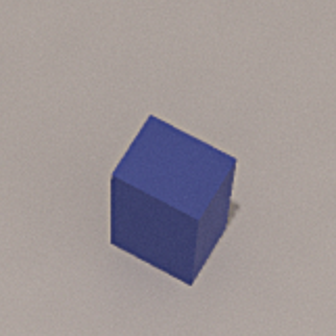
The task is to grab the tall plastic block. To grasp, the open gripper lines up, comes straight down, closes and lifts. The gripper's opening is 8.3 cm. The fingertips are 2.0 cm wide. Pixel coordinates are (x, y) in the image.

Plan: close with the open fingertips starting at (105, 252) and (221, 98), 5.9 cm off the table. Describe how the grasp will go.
It's held firmly, and lifts cleanly.
